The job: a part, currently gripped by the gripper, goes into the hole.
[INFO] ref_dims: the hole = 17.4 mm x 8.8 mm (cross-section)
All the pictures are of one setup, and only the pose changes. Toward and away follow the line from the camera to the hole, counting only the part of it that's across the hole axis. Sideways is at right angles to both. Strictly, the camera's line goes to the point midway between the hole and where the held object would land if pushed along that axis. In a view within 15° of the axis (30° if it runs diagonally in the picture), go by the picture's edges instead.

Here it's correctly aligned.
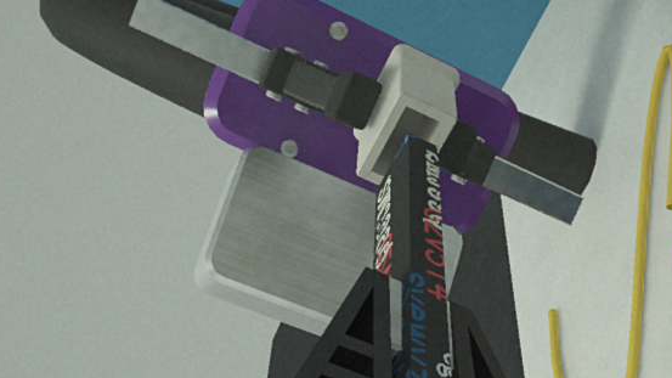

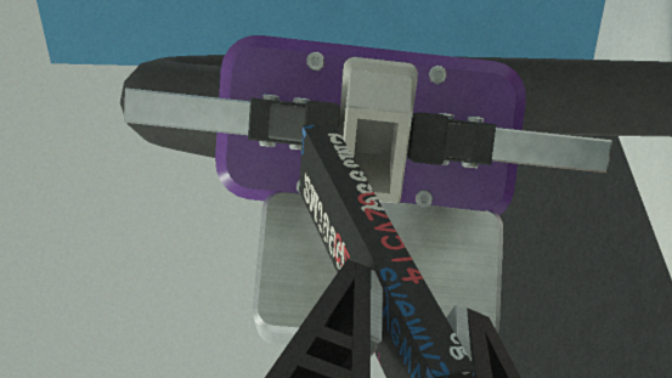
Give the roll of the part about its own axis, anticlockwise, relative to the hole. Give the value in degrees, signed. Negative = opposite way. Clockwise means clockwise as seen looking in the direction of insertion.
0
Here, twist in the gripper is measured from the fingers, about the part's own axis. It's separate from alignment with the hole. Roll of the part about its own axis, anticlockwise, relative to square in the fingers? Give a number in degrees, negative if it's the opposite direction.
+21
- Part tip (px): x=316, y=157

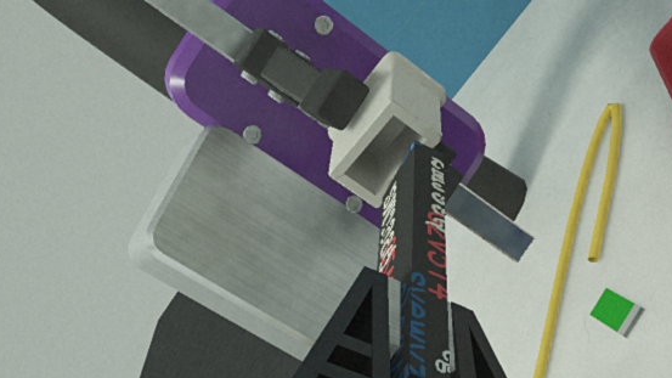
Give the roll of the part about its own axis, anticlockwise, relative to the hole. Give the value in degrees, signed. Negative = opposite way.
+12
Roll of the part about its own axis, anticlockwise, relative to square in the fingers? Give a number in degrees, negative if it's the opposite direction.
0
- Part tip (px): x=412, y=175

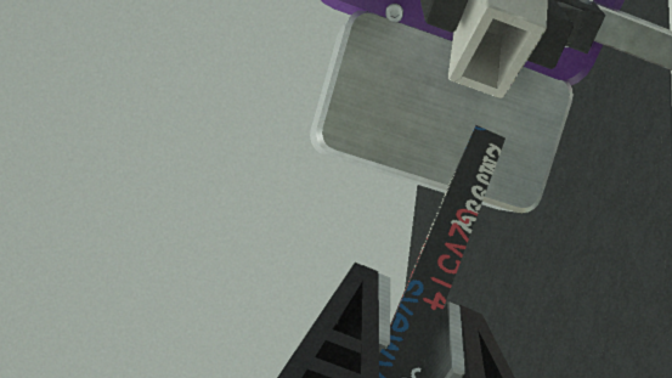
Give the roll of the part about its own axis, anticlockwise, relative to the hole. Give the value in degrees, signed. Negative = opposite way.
+4
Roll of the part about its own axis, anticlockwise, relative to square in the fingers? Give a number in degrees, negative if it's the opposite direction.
+9
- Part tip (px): x=477, y=159

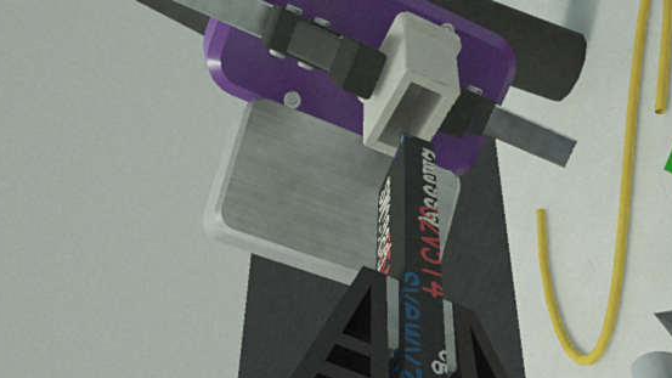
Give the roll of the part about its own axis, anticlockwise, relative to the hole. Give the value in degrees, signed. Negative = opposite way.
+6
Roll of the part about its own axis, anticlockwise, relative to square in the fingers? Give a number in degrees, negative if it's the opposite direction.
+6
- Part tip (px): x=405, y=167

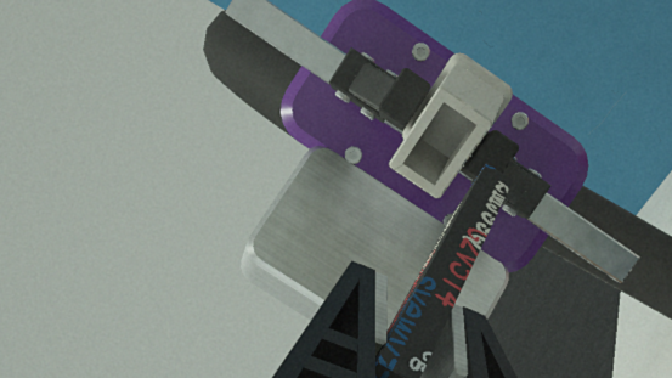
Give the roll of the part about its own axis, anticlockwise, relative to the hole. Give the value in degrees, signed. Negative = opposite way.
+3
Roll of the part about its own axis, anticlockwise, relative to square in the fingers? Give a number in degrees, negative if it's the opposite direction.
0
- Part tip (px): x=481, y=198

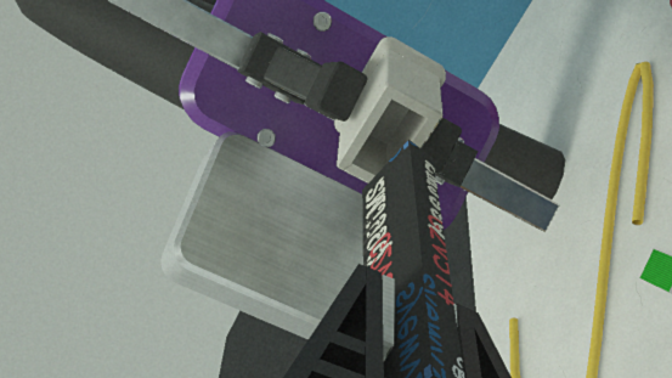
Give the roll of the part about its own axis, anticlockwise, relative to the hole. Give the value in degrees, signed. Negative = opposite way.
-10
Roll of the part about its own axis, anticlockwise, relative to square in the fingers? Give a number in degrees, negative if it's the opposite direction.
-14
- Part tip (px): x=397, y=173

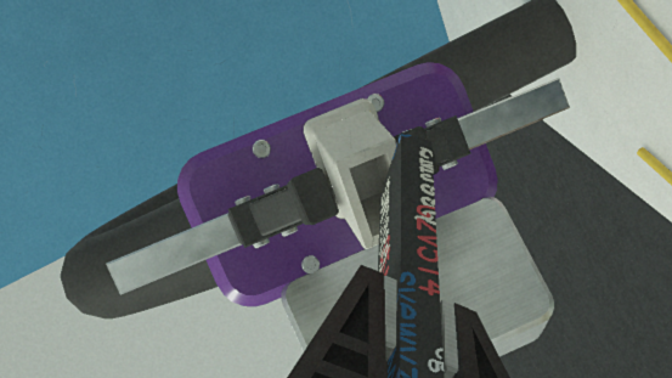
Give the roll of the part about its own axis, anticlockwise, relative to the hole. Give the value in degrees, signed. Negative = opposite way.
-32
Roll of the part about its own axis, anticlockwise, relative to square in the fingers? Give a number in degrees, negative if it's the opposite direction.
+10
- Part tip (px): x=405, y=167
